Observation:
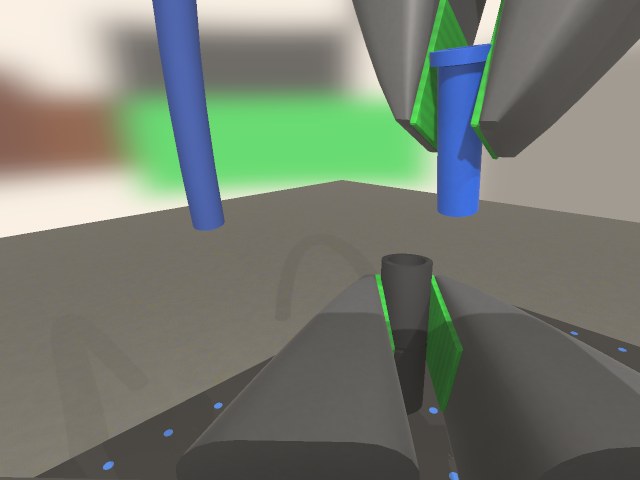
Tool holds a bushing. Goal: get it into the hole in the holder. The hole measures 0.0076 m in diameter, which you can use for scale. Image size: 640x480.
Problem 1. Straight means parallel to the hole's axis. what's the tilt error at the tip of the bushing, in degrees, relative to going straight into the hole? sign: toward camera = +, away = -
-15°
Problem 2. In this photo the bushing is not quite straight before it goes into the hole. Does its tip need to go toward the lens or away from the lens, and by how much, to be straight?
Toward the lens, 15°
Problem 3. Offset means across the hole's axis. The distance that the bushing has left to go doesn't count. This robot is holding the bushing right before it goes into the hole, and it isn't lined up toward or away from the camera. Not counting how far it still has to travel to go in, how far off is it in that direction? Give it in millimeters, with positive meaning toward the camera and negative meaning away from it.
+1.9 mm
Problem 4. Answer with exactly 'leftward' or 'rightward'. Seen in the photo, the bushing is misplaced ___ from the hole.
rightward
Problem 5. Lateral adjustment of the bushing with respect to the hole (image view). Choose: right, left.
Left
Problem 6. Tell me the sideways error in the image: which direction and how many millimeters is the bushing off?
Right, 8.7 mm
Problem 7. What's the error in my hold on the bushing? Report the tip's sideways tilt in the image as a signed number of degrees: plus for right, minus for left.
4°
